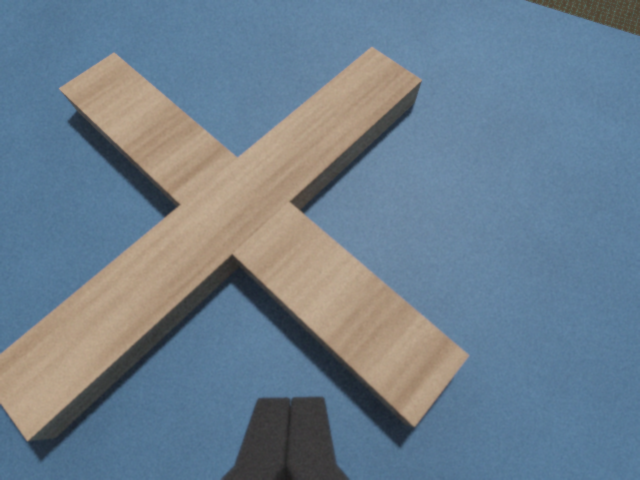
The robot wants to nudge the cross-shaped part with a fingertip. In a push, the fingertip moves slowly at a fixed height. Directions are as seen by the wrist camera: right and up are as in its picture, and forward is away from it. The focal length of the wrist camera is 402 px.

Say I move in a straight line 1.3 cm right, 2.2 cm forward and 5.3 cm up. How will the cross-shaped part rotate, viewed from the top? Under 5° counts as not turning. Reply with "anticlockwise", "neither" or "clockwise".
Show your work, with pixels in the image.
The push goes from (291, 417) to (338, 221).
In the image, it goes mostly up.
The center of mass is at (238, 211).
The push's line passes right of the center of mass.
Pushing up, right of the center of mass, turns it counterclockwise.
Answer: anticlockwise
